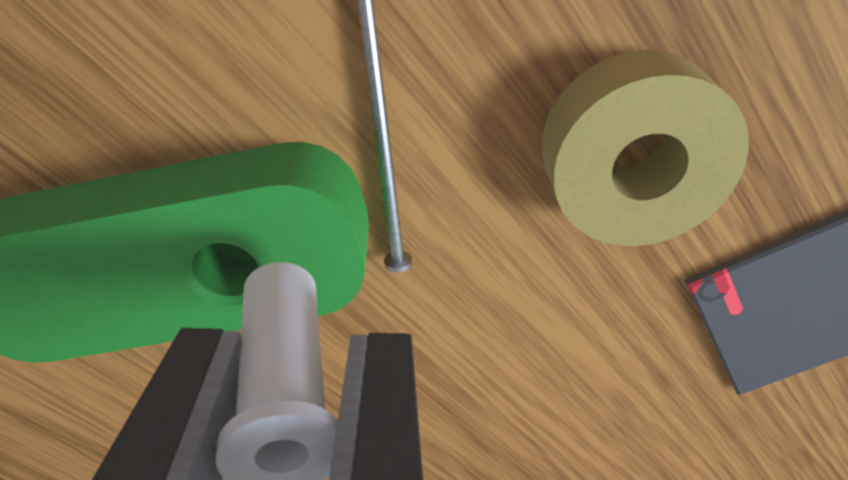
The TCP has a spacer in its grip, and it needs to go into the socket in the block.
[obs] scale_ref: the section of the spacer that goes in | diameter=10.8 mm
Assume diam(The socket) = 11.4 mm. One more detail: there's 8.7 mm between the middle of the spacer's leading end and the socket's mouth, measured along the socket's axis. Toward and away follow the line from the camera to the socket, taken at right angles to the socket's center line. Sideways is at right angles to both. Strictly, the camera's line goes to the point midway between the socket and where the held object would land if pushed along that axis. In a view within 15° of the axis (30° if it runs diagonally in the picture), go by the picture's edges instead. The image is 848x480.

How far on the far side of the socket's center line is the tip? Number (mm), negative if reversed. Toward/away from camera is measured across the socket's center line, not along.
-7.5

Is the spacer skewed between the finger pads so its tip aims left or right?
Left

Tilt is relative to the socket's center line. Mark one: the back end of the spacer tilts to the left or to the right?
right

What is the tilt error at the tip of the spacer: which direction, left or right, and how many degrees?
Left, 9°

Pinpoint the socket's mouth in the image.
(224, 274)

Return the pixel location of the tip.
(280, 290)

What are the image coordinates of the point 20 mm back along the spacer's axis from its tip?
(281, 389)

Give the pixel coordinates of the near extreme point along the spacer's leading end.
(289, 263)

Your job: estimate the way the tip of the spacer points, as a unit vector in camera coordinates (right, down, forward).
[-0.19, -0.58, 0.80]

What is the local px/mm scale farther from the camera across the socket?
4.6

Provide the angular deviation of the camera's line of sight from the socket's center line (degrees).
41

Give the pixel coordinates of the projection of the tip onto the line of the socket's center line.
(211, 309)

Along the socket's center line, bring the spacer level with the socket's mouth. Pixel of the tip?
(288, 256)
